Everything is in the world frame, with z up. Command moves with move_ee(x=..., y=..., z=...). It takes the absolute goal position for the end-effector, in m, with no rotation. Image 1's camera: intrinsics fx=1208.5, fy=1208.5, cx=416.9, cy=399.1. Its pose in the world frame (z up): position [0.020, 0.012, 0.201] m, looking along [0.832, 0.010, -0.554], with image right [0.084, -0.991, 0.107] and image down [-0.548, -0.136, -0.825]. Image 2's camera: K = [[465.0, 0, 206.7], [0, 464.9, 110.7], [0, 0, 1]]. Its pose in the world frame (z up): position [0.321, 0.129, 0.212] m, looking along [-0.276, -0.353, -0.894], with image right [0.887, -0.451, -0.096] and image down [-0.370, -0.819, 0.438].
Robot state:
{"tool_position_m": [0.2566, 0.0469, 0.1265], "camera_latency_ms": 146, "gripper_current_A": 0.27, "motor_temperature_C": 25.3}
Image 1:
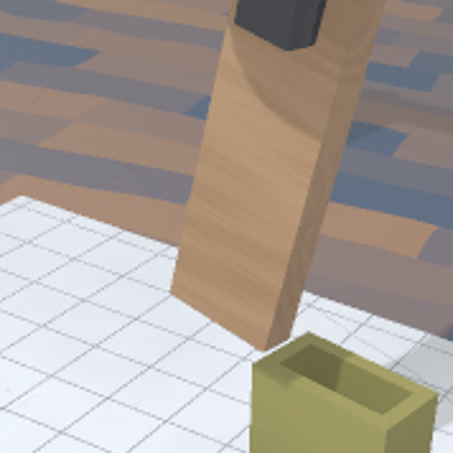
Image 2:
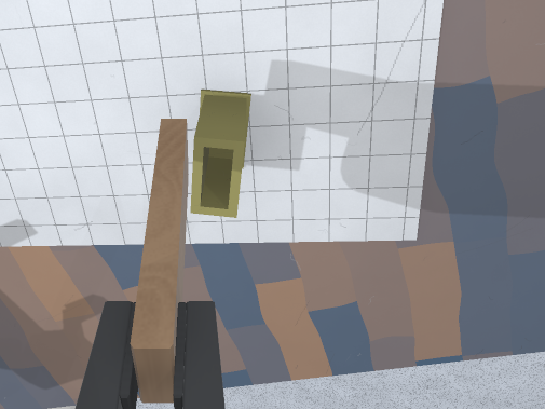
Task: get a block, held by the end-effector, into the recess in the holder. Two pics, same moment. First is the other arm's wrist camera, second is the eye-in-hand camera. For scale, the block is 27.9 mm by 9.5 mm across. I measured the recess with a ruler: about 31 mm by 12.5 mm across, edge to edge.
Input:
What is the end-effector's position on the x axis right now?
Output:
0.2566 m
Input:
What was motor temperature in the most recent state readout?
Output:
25.3 C
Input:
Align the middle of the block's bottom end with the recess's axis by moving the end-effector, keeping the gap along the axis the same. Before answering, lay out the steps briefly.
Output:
Now at [0.2566, 0.0469, 0.1265]
Move by [0.0027, -0.0275, 0.0000]
x: 0.2566 + 0.0027 = 0.2593
y: 0.0469 - 0.0275 = 0.0194
z: 0.1265 + 0.0000 = 0.1265
=> move_ee(x=0.2593, y=0.0194, z=0.1265)
